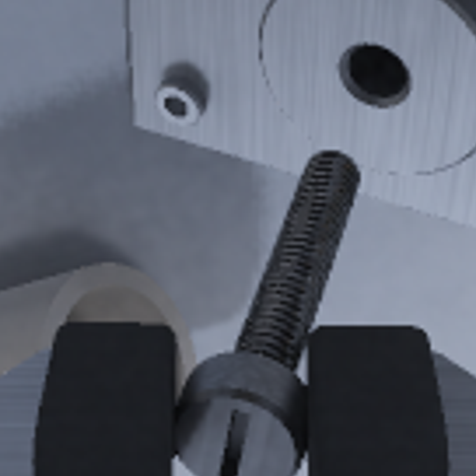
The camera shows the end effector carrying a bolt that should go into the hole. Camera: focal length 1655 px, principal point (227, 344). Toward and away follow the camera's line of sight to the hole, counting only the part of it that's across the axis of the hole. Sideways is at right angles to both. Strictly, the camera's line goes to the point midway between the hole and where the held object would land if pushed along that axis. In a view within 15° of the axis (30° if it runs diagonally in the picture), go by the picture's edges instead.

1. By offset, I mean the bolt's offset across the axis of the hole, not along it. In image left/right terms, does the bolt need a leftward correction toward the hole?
Yes
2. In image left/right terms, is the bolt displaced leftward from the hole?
No
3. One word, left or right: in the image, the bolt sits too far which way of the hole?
right
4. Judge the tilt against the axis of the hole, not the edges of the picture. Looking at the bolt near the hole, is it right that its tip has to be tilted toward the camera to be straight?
Yes
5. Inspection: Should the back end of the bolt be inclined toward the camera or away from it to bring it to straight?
The back end should be inclined 13° away from the camera.
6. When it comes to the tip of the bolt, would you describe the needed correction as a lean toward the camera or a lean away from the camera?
Toward
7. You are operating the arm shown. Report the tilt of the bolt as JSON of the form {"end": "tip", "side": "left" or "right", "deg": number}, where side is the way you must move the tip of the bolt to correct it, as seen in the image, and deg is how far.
{"end": "tip", "side": "right", "deg": 6}
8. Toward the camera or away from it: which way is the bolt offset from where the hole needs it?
Away
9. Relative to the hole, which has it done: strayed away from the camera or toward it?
away
